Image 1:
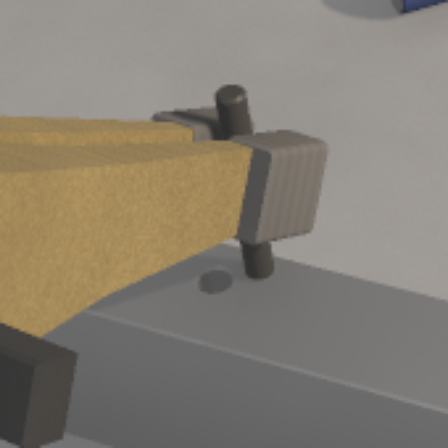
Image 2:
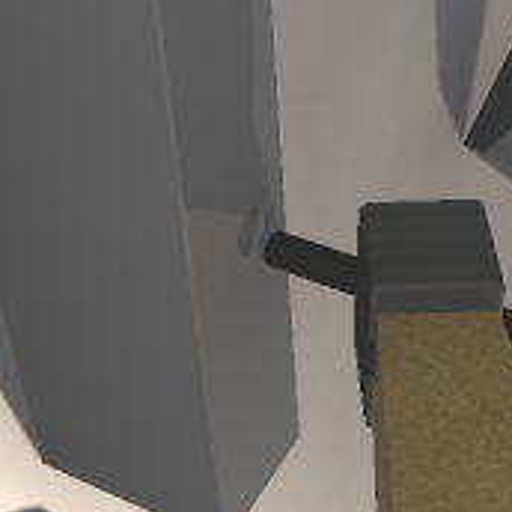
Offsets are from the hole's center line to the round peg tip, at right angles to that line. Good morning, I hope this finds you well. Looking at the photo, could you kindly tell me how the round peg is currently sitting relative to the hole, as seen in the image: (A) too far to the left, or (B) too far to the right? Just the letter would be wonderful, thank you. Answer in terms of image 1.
B
